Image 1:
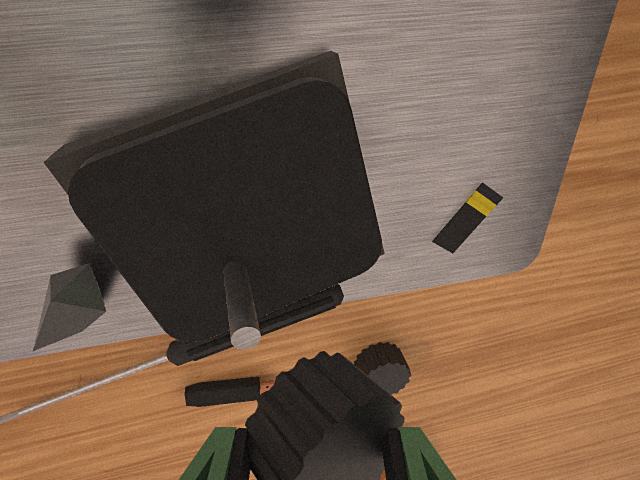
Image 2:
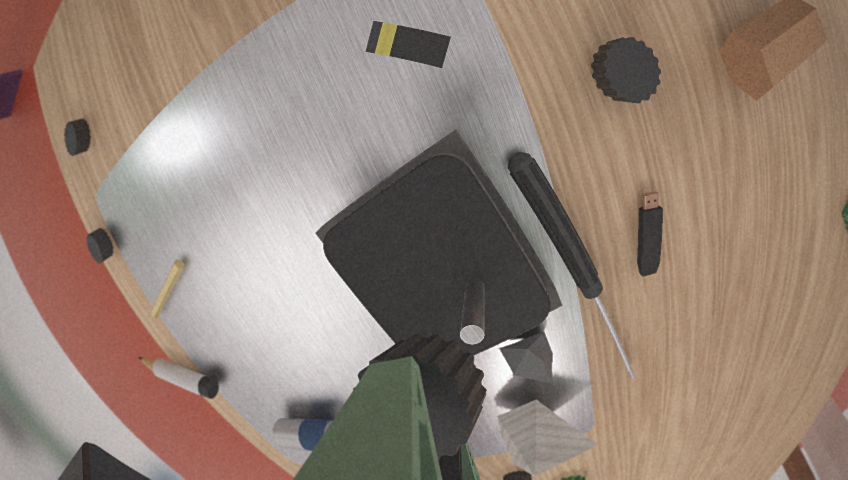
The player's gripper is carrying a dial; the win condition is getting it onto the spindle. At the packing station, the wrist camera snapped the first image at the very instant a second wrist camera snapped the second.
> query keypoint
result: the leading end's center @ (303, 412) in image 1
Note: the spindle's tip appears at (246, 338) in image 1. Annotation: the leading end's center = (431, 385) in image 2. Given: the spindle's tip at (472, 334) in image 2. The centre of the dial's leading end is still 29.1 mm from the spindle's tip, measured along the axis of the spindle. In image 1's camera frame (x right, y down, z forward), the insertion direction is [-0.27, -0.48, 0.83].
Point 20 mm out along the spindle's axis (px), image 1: (256, 403)
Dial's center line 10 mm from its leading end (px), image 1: (337, 449)
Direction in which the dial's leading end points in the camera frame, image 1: [-0.60, -0.31, 0.74]
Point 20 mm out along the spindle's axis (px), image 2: (468, 379)
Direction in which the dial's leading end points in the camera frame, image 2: [0.36, -0.02, 0.93]
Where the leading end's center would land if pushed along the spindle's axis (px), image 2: (445, 317)
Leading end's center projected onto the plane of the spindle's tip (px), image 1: (276, 313)

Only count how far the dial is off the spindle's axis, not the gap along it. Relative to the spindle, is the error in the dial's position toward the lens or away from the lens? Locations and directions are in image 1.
Toward the lens

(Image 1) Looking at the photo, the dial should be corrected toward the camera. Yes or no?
No

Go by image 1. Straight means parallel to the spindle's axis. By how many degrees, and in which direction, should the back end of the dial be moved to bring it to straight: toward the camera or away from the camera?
4°, away from the camera

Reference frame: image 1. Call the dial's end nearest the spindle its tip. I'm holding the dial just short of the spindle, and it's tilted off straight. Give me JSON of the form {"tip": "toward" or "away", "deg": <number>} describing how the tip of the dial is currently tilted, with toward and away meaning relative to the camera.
{"tip": "away", "deg": 4}

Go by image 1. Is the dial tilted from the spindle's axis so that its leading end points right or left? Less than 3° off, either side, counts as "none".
Left

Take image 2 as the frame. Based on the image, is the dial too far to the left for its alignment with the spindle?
Yes

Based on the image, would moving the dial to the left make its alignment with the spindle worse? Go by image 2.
Yes
